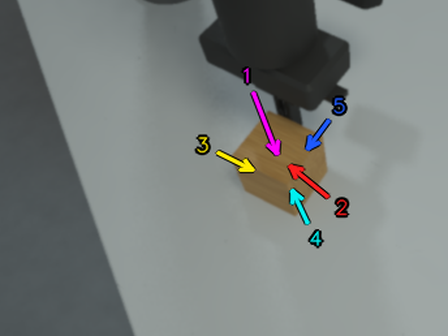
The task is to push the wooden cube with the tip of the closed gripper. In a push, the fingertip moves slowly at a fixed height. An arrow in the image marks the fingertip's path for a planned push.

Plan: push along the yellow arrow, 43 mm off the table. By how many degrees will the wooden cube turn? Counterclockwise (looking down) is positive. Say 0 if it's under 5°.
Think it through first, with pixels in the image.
The push goes from (218, 152) to (252, 169).
In the image, it goes mostly right.
The center of mass is at (282, 164). Projected to the push's height, it's at (279, 152).
The push's line passes below the center of mass.
Pushing right, below the center of mass, turns it counterclockwise.
Answer: 26
